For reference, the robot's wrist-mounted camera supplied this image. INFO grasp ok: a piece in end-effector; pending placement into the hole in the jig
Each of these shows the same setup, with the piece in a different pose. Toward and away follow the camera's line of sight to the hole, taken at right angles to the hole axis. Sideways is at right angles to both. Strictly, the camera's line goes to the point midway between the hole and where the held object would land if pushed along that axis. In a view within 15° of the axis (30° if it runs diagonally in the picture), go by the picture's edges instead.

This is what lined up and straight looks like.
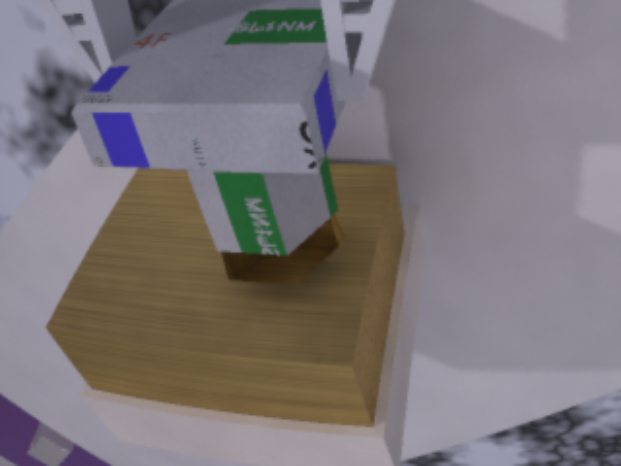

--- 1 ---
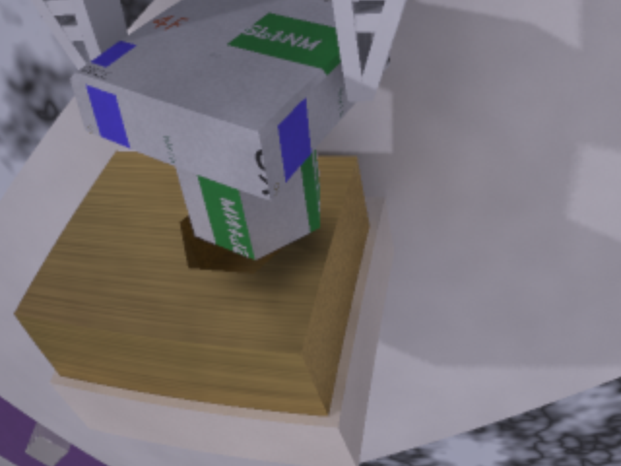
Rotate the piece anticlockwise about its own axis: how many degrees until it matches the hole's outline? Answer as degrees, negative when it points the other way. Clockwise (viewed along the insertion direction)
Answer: 16
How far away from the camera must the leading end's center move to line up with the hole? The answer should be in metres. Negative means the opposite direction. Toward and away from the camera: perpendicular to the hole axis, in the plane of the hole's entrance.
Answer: 0.0039
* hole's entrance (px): (239, 225)

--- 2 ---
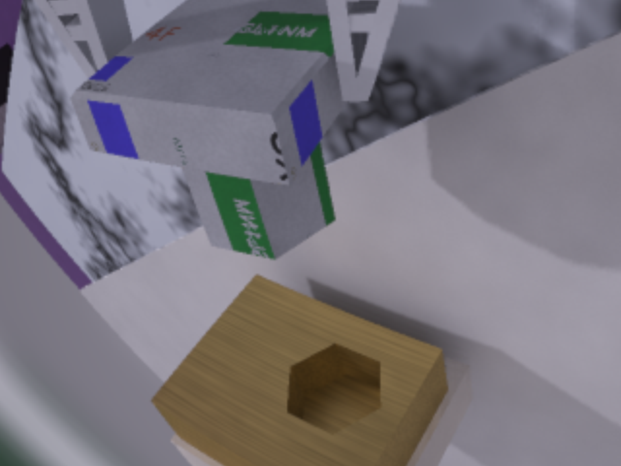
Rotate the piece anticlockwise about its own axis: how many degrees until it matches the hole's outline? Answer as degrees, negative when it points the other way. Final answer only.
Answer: -12
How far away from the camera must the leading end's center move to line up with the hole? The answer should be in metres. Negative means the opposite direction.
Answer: 0.0000
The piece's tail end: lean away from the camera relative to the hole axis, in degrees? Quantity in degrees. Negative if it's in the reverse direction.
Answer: 1
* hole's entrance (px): (333, 386)

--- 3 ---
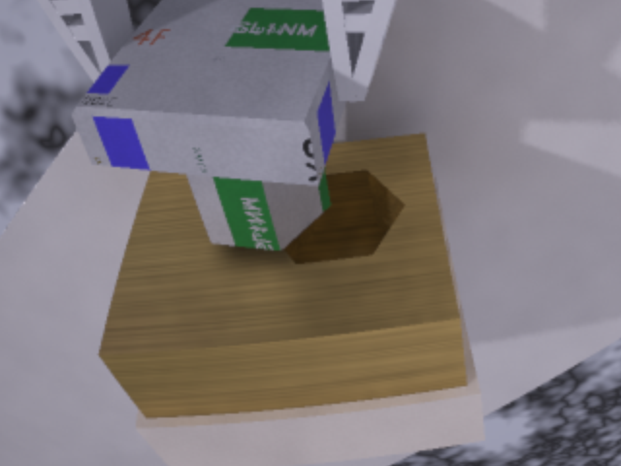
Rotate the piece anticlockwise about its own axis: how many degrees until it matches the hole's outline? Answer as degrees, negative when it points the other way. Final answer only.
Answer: 13
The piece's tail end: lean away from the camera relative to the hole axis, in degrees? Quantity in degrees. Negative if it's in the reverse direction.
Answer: -5
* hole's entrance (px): (333, 213)
